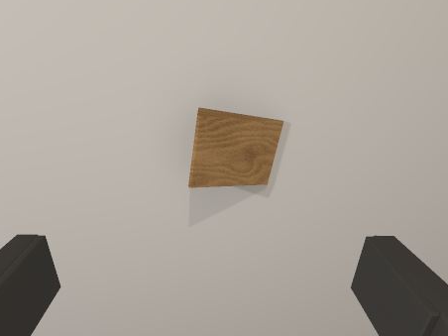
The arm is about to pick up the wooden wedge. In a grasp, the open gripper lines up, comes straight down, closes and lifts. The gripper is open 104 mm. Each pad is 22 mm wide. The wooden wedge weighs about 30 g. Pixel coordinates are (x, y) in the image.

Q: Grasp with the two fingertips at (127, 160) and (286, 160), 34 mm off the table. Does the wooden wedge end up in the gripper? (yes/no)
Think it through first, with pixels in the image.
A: Way in: clear.
Between the pads: nothing. They close 5 mm short of it.
Answer: no
